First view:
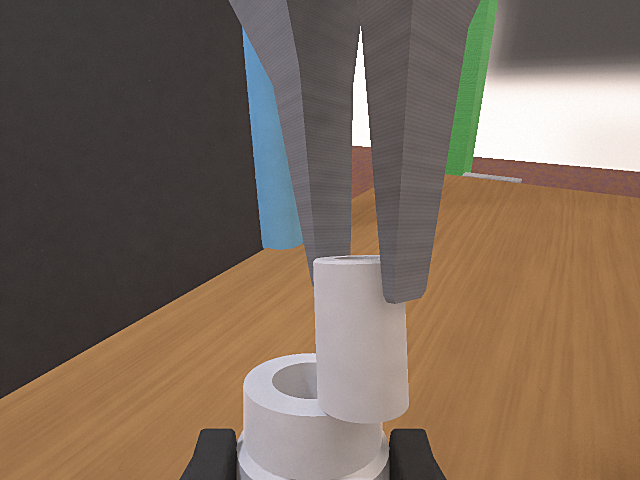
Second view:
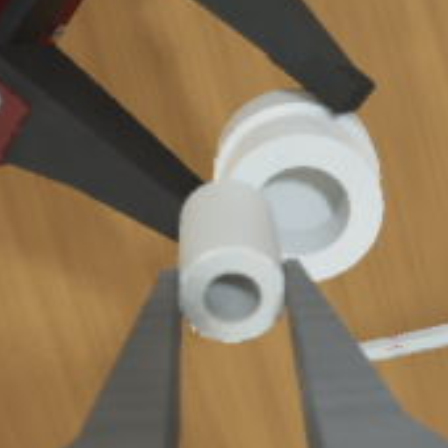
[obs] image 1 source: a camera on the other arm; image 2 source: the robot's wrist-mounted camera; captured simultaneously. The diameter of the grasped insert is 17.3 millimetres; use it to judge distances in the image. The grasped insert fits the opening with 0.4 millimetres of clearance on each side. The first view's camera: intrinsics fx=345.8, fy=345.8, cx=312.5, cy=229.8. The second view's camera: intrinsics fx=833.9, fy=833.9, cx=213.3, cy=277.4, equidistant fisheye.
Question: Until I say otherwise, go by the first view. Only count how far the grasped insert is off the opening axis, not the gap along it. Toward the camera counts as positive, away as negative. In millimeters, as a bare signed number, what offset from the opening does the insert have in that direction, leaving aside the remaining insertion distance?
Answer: 9.5
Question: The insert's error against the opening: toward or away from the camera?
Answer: Toward
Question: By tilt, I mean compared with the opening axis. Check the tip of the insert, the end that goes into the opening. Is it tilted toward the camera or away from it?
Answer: Toward the camera
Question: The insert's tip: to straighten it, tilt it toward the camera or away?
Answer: Away, by 2°.
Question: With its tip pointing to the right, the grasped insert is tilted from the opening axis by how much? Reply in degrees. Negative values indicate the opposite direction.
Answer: 2
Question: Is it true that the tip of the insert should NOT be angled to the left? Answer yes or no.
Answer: no
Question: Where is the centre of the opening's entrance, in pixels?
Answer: (312, 378)
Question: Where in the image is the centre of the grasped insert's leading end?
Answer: (362, 399)
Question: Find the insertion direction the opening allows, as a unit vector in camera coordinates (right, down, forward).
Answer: [0.00, 1.00, 0.02]
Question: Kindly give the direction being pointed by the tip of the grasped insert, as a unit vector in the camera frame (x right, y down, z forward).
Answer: [0.03, 1.00, -0.02]
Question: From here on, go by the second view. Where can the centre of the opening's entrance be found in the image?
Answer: (301, 211)
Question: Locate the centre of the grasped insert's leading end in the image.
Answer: (227, 222)
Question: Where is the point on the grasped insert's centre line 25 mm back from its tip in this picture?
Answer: (232, 291)
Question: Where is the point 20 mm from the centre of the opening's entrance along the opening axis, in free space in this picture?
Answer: (309, 264)
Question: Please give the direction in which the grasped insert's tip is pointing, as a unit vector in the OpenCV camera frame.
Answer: [-0.02, -0.49, 0.87]
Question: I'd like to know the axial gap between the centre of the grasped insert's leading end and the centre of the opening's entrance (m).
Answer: 0.0006 m
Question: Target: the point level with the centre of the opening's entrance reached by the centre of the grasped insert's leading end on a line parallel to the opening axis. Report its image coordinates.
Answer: (227, 221)
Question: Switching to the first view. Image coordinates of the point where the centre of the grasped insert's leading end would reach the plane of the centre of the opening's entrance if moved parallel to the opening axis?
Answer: (362, 402)
